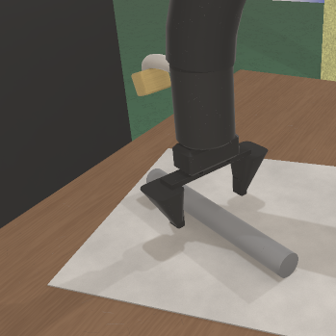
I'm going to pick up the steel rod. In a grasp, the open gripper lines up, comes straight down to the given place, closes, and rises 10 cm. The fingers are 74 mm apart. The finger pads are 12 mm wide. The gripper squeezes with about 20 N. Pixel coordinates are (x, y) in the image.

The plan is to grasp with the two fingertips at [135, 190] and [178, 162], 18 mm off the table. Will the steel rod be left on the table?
Yes.
